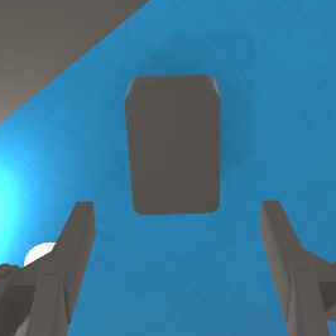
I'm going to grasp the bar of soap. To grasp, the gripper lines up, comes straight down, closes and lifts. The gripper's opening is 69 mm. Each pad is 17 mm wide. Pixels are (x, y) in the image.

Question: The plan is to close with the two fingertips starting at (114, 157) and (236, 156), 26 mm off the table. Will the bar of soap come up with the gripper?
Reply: No.
